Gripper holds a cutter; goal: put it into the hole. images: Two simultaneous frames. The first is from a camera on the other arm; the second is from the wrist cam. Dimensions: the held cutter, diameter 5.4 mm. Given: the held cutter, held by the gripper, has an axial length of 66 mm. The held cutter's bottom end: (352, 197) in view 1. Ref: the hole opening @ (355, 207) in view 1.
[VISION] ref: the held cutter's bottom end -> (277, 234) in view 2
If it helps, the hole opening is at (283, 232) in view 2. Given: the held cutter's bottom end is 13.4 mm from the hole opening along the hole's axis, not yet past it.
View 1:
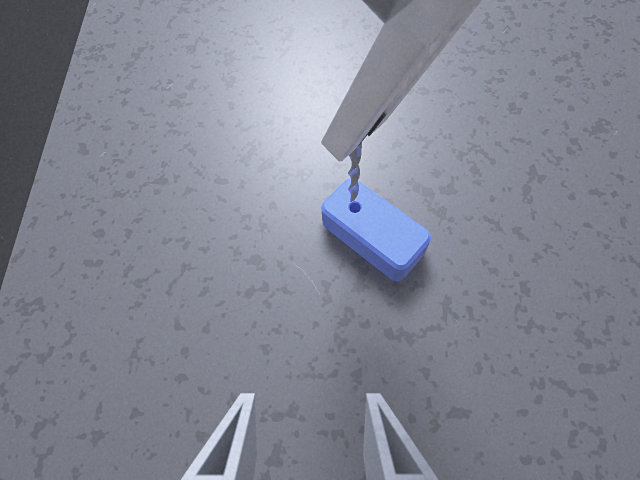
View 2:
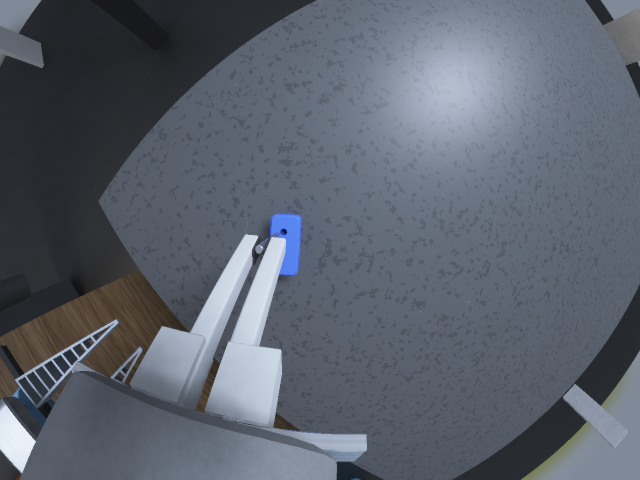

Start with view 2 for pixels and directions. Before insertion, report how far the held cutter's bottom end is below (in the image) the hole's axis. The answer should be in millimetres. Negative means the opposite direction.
+0.2
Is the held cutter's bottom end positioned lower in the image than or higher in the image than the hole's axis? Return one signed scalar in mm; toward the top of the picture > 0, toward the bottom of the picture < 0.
-0.2
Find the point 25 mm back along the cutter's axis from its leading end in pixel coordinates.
(272, 239)
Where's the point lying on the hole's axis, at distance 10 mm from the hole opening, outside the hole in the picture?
(281, 233)
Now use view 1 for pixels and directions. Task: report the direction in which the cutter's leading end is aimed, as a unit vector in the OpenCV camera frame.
[0.05, 0.42, 0.91]
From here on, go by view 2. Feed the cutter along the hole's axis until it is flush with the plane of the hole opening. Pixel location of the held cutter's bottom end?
(280, 232)
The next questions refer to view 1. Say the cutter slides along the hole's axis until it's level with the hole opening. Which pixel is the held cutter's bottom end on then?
(352, 211)
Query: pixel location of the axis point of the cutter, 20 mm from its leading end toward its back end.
(353, 174)
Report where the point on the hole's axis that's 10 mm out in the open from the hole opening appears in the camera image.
(355, 197)
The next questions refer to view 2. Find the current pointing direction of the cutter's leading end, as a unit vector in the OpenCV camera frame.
[0.01, -0.16, 0.99]
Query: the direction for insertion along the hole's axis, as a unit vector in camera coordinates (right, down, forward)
[0.01, -0.16, 0.99]
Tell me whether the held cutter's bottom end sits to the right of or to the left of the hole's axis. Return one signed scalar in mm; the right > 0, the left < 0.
-2.6
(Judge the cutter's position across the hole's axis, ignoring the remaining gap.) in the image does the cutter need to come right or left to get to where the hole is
right
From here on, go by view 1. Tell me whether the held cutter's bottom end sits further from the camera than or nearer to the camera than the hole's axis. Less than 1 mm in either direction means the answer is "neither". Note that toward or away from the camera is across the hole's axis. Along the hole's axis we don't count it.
Nearer
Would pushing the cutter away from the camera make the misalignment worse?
No
